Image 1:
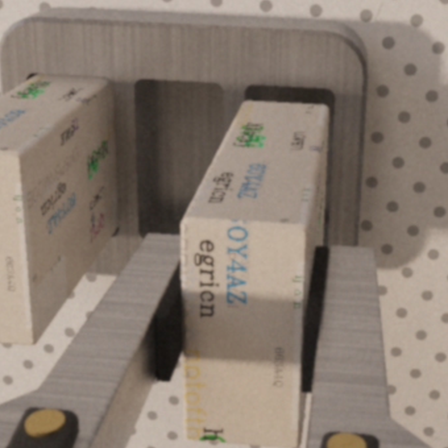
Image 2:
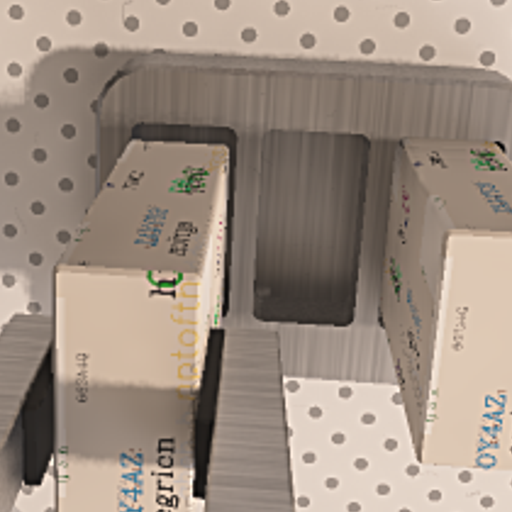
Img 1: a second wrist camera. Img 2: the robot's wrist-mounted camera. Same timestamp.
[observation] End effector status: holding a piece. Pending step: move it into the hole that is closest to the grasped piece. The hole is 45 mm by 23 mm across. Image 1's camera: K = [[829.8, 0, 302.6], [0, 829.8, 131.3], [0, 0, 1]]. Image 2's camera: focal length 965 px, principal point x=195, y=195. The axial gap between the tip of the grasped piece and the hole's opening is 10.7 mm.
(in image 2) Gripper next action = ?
It's lined up and straight, so guide it straight in.
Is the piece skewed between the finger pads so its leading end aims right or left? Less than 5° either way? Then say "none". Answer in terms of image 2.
none
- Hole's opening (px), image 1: x=287, y=170
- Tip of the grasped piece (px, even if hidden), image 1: x=283, y=185
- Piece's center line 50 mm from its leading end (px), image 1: x=258, y=281
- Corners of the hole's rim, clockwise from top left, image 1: x=244, y=84, x=335, y=88, x=327, y=251, x=242, y=246
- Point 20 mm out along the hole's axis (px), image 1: x=279, y=199
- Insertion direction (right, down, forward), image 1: [0.08, -0.30, 0.95]
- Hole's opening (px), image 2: x=181, y=223
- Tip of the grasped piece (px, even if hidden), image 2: x=176, y=240
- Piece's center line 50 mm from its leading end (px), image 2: x=144, y=346
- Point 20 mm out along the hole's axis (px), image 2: x=171, y=255
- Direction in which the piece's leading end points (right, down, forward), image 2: [0.09, -0.30, 0.95]
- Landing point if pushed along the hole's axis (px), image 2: x=181, y=223
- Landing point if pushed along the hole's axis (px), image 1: x=287, y=170
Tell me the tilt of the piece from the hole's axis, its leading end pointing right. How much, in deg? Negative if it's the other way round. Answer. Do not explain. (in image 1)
0
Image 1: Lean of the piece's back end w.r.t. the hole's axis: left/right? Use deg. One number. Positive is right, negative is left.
0
